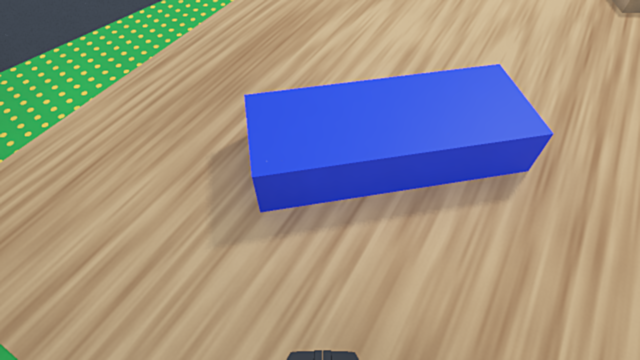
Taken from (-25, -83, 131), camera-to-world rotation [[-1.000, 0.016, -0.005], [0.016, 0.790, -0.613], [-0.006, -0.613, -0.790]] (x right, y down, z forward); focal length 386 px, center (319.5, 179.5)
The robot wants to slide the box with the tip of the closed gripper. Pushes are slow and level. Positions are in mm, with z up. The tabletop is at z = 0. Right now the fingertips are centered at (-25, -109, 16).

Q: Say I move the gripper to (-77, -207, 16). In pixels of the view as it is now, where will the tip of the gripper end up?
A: (436, 114)

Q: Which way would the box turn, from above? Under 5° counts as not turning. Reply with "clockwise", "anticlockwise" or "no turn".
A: anticlockwise
